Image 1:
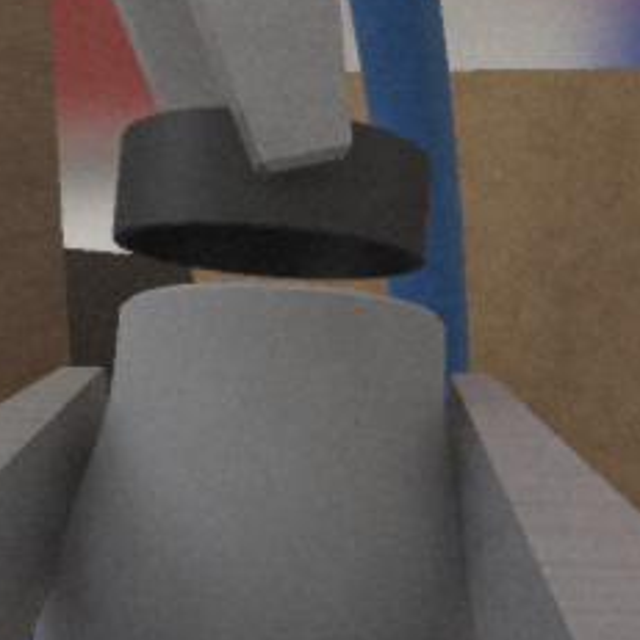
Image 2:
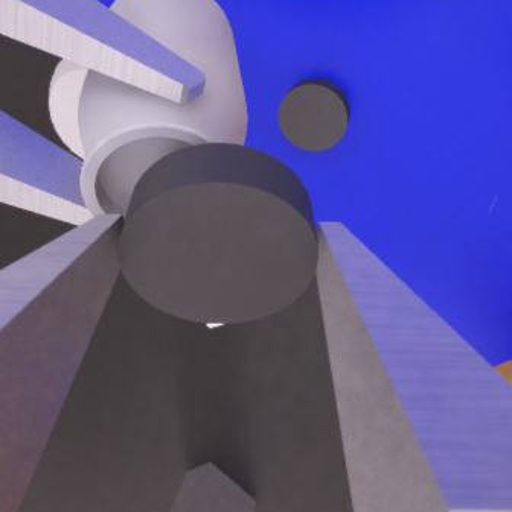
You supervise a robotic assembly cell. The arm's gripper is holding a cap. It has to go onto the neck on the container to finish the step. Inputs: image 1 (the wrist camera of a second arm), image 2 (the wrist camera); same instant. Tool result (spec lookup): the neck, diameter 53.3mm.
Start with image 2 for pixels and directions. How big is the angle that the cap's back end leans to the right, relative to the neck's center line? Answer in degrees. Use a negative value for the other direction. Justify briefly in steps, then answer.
Leading end at [221, 218]
10 mm back along its center line: [220, 239]
If it were straight, that would be at [223, 239]
The difference has a component of 3.0 px to the left
At about 3.24 px/mm, that's 3.0 / 3.24 = 0.9 mm
Its back end leans asin(0.9 / 10) = 5° that way, so its leading end points to the right
=> -5
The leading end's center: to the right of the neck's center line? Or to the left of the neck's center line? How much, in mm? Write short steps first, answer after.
Leading end at [221, 218], neck at [161, 191]
Gap along the axis ≈ 15.6 mm
Pushed straight on, it lands at [219, 189]
Its miss has a component of 58.1 px to the right
Scale that way ≈ 2.93 px/mm
Offset = 58.1 / 2.93 = 19.8 mm
=> 19.8 mm right
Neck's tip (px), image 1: [284, 317]
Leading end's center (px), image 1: [270, 256]
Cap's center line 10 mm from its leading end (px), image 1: [274, 204]
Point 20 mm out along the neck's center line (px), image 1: [291, 203]
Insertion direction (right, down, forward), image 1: [-0.04, 0.98, -0.21]
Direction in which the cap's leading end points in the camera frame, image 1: [-0.07, 0.99, -0.12]
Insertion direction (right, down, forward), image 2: [-0.13, -0.63, 0.77]
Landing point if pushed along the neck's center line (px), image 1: [265, 336]
